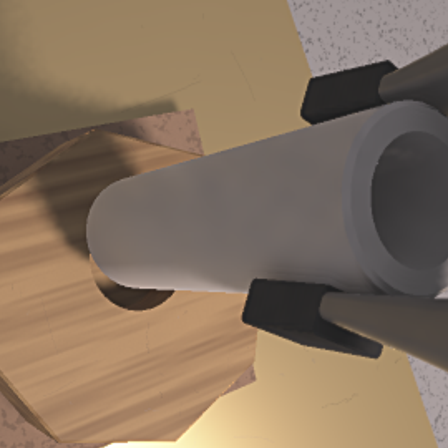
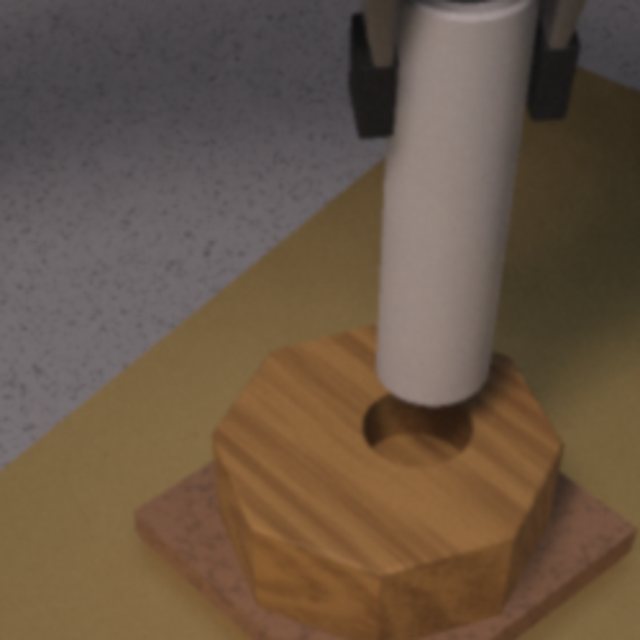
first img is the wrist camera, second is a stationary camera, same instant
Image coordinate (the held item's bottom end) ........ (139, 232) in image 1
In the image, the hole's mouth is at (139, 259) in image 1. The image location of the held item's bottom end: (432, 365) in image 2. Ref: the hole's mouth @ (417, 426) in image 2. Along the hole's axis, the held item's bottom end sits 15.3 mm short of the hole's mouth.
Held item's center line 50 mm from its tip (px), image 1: (224, 223)
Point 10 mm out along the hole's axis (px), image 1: (152, 258)
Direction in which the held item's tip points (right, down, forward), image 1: [-0.54, -0.01, 0.84]
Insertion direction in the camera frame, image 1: [-0.54, -0.02, 0.84]
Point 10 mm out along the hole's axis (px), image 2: (419, 402)
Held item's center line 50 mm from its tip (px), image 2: (445, 220)
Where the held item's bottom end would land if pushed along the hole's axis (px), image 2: (429, 404)
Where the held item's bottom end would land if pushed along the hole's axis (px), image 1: (119, 234)
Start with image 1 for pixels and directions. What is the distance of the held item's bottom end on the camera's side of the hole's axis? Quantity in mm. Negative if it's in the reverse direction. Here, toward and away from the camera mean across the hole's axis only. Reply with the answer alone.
6.5
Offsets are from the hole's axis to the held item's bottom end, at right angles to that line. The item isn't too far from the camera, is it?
No, it isn't.
